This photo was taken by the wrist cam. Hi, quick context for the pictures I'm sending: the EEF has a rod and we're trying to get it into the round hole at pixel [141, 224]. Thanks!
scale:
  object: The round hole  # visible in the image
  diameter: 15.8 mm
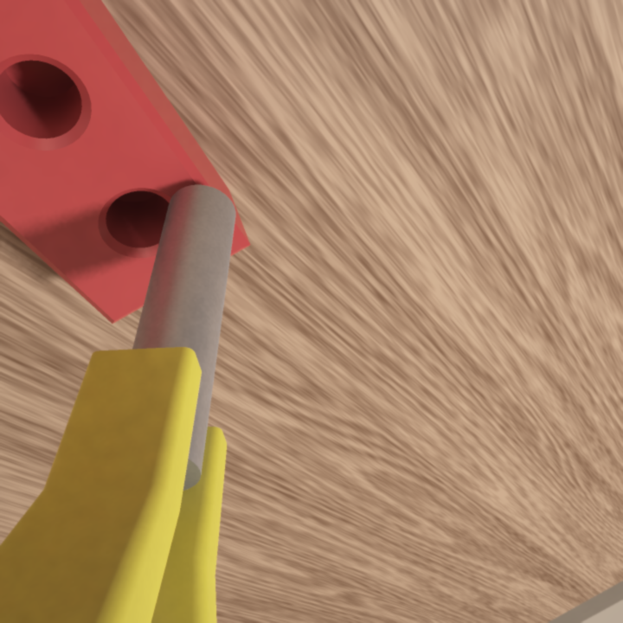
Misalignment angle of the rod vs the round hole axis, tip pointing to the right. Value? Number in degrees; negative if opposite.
17

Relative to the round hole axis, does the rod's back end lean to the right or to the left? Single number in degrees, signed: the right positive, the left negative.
-17

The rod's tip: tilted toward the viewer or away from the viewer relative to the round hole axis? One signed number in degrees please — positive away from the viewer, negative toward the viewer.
-5

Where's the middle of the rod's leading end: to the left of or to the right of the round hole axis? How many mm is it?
14 mm right

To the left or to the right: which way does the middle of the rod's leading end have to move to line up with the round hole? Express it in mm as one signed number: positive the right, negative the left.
-14

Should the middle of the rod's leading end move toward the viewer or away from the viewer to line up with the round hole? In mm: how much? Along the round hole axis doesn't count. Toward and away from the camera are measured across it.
2 mm away

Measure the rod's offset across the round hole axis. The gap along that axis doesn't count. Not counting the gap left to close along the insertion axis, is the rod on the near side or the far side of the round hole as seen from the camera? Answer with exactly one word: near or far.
near
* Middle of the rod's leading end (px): (202, 212)
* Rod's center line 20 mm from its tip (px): (190, 272)
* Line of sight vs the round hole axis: 33°
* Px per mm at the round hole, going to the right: 4.4
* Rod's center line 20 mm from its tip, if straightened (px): (218, 262)
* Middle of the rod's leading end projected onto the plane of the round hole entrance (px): (200, 206)
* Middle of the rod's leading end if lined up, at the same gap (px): (142, 230)
